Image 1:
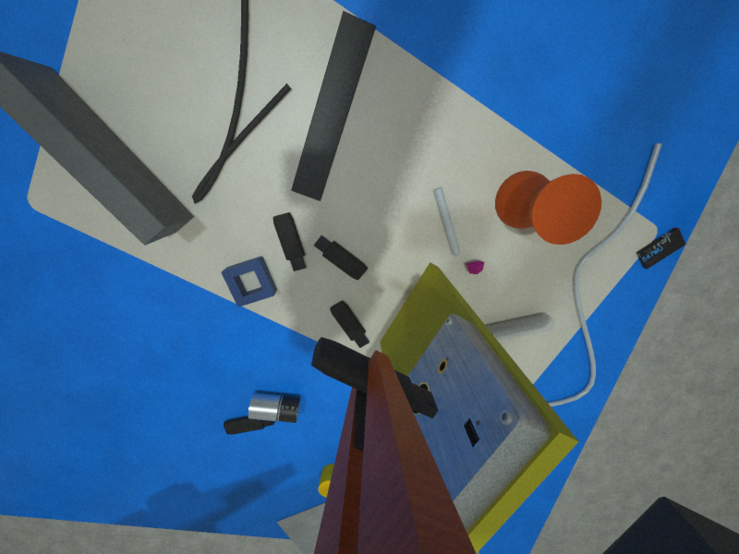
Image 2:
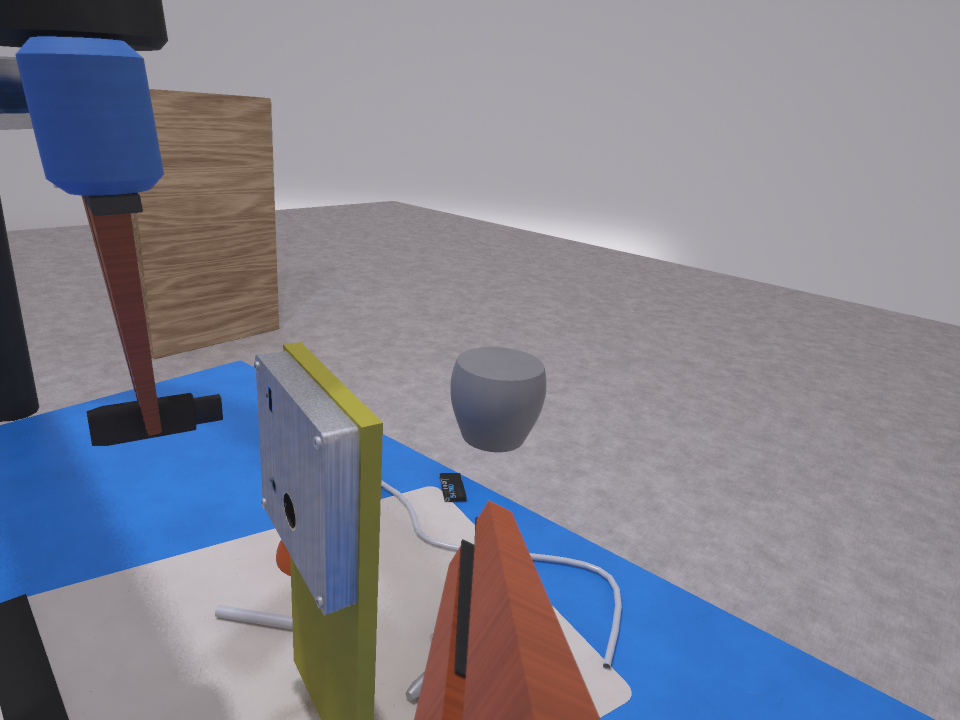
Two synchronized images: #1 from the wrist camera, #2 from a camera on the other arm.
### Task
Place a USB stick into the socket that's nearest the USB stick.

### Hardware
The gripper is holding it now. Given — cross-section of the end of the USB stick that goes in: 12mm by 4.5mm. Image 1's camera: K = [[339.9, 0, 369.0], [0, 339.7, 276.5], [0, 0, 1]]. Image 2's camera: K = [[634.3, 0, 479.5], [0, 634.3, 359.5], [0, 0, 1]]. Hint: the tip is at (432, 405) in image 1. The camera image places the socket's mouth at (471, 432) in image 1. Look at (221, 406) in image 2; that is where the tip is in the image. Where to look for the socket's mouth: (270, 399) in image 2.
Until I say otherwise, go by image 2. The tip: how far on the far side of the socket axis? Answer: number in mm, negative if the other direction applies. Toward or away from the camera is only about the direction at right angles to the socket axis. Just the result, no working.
3.7

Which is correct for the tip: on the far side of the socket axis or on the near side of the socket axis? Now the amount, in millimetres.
3.7 mm to the far side

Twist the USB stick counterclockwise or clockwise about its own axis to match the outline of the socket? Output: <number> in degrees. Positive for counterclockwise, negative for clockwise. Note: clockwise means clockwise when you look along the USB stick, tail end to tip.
-1

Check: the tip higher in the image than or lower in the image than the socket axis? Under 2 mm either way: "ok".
ok
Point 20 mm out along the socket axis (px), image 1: (432, 415)
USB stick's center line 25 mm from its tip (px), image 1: (380, 380)
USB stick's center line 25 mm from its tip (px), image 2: (163, 416)
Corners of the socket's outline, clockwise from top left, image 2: (268, 386), (271, 390), (272, 413), (269, 409)
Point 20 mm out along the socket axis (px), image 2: (227, 407)
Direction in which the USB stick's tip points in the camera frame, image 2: [0.84, -0.14, 0.52]
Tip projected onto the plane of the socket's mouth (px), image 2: (268, 398)
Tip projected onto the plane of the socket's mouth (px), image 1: (475, 424)

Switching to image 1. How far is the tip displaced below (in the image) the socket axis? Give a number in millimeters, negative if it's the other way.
-3.6

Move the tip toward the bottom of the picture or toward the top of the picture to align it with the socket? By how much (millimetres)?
3.6 mm down

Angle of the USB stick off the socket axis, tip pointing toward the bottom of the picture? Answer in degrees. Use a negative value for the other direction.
1
